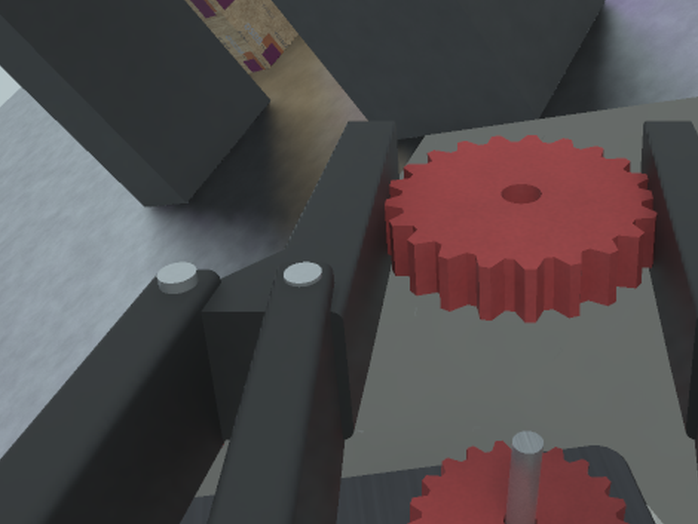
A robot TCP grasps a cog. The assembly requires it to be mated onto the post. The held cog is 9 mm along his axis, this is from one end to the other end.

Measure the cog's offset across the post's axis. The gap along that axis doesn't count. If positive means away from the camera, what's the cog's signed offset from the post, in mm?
-2.1 mm
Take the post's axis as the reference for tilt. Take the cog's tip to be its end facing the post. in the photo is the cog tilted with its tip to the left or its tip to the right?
right
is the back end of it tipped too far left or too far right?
left
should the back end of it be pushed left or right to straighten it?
right
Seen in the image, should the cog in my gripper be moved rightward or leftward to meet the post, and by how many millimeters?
Rightward, 4.2 mm
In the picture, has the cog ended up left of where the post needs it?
Yes
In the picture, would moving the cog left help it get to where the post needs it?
No
